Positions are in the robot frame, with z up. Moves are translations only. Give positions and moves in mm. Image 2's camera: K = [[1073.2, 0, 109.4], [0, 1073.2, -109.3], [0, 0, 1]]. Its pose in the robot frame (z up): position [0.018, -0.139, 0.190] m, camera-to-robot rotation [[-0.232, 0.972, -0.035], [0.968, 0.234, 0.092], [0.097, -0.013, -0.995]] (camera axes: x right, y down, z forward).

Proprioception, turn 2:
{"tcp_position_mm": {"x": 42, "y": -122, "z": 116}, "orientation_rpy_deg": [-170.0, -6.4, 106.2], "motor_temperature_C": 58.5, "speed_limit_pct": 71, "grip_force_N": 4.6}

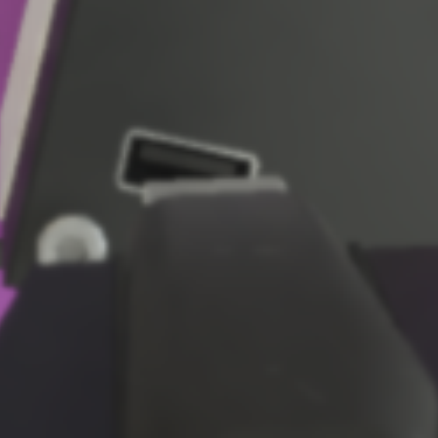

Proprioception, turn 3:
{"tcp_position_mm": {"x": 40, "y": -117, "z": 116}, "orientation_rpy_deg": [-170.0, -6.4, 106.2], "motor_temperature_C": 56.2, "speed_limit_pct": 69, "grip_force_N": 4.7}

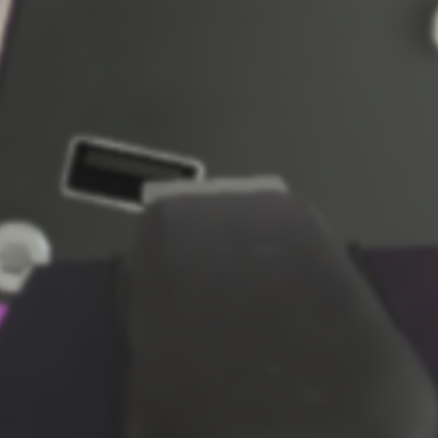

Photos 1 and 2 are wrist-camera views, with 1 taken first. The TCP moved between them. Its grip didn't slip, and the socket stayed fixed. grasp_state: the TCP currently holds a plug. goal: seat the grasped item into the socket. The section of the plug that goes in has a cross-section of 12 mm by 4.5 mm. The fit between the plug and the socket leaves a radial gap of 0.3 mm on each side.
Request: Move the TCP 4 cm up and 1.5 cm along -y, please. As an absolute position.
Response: {"x": 40, "y": -132, "z": 156}

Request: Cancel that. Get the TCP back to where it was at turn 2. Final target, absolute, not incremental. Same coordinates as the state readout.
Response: {"x": 42, "y": -122, "z": 116}
